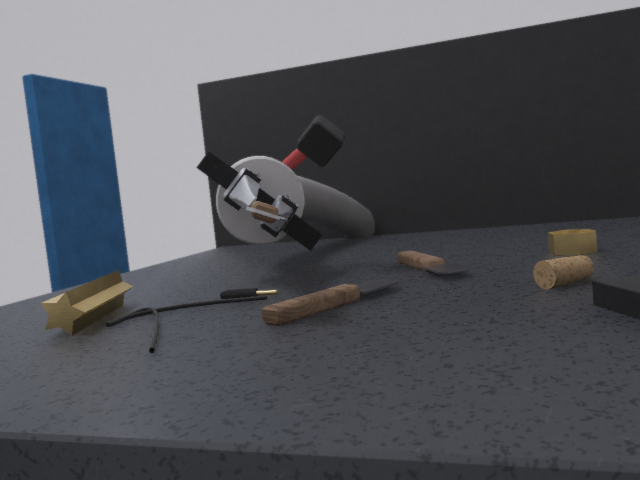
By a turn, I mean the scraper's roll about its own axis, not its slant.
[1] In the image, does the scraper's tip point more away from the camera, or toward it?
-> toward
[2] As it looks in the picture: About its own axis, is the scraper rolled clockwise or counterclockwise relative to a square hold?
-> counterclockwise
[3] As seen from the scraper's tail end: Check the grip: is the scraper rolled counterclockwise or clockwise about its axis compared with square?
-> clockwise
